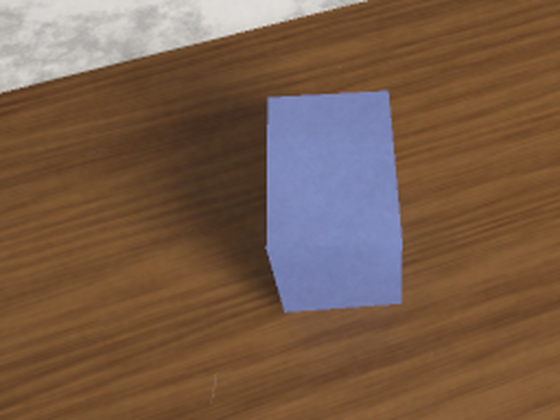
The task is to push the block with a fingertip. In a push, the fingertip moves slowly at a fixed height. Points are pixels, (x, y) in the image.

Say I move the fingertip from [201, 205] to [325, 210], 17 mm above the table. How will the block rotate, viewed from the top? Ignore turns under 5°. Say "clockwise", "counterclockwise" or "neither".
neither
